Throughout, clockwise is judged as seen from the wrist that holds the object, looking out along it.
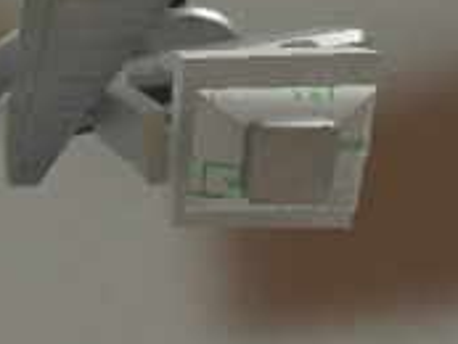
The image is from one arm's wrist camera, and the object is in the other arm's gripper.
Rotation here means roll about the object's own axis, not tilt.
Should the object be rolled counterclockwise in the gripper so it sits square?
no

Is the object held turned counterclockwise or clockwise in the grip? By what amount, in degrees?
7° counterclockwise
